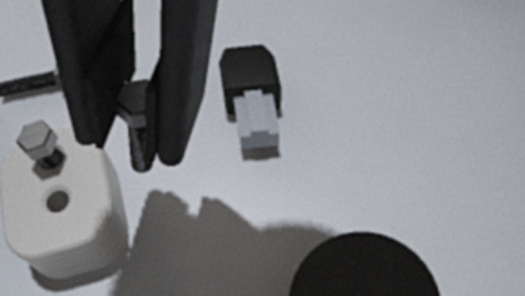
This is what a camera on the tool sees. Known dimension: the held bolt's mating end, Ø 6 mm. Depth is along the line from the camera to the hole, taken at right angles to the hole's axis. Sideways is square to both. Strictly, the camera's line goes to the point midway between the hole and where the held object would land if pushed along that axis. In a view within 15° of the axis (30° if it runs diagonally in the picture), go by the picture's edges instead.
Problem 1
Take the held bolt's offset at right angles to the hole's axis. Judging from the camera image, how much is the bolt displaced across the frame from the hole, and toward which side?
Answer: 24 mm toward the right

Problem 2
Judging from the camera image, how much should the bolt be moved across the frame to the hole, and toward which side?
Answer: 24 mm toward the left

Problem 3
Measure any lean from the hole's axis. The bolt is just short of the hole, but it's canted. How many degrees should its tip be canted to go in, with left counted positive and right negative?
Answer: -9.8°

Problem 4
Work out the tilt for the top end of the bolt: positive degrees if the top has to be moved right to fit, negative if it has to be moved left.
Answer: -9.8°

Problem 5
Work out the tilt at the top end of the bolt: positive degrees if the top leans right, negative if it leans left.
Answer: +9.8°

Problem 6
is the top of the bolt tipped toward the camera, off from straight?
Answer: yes

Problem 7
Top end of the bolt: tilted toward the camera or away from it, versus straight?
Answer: Toward

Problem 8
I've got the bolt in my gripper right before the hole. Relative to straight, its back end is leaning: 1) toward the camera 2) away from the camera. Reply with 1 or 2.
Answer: 1
